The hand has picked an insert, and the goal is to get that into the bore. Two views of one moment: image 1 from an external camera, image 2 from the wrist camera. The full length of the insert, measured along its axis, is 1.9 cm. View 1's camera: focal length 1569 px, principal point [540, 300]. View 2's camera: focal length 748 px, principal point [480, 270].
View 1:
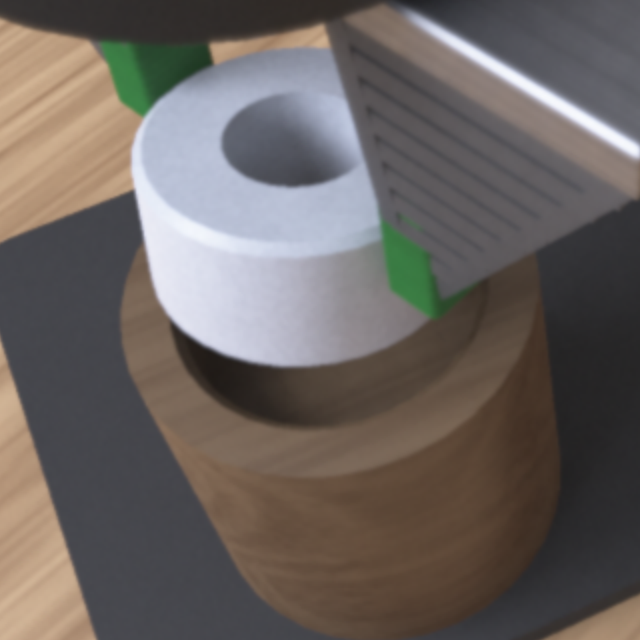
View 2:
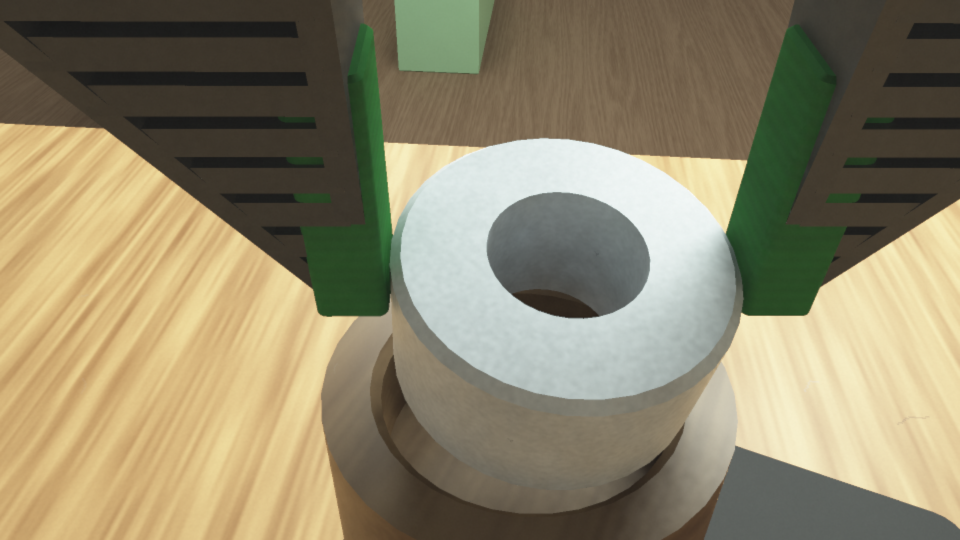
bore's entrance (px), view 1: [329, 288]
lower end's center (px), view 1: [308, 253]
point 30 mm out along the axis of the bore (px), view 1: [282, 142]
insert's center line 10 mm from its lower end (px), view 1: [302, 193]
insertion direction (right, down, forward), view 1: [0.06, 0.54, 0.84]
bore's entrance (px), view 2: [527, 380]
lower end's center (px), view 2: [545, 344]
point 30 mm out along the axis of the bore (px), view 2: [540, 187]
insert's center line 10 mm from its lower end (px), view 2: [556, 298]
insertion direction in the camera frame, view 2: [-0.01, 0.78, 0.62]
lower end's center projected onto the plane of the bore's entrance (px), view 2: [542, 379]
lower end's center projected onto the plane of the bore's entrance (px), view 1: [317, 281]
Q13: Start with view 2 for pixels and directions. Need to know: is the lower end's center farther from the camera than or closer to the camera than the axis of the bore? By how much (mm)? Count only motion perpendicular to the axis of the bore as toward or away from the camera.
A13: 0 mm
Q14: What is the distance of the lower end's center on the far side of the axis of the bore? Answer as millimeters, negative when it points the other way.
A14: 0
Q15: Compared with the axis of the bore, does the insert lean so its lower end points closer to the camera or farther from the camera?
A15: farther
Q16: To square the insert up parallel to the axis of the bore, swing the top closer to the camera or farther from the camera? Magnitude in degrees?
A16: 12° farther
